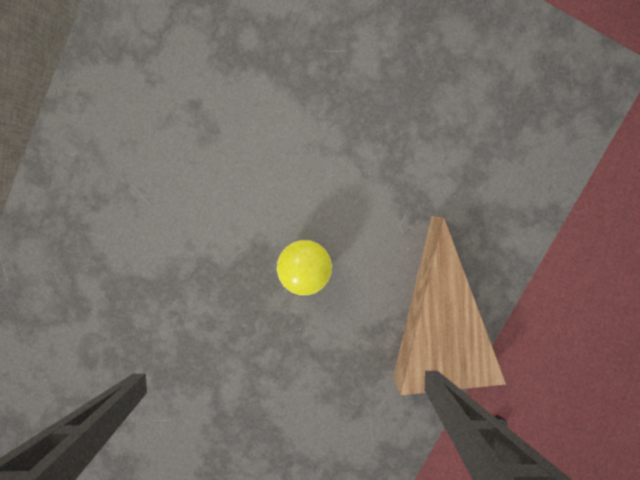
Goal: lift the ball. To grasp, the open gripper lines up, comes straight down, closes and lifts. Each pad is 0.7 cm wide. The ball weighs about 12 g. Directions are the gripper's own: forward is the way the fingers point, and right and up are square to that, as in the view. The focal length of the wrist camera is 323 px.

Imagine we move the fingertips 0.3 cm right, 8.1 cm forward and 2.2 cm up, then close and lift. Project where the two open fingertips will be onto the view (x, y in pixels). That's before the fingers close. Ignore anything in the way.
(223, 266) and (384, 265)

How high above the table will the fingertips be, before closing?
3.3 cm

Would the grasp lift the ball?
No.

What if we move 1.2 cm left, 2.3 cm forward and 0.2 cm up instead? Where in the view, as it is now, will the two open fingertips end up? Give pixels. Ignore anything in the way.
(144, 346) and (375, 344)

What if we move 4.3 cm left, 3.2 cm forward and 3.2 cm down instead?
(91, 411) and (301, 408)

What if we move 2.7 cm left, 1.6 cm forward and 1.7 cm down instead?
(101, 402) and (340, 399)

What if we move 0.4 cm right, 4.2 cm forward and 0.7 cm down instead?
(203, 346) and (402, 344)

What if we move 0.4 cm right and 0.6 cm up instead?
(158, 366) and (438, 363)

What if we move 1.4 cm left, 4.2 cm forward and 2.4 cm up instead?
(158, 279) and (363, 278)

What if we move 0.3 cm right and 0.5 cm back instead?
(148, 391) and (438, 388)
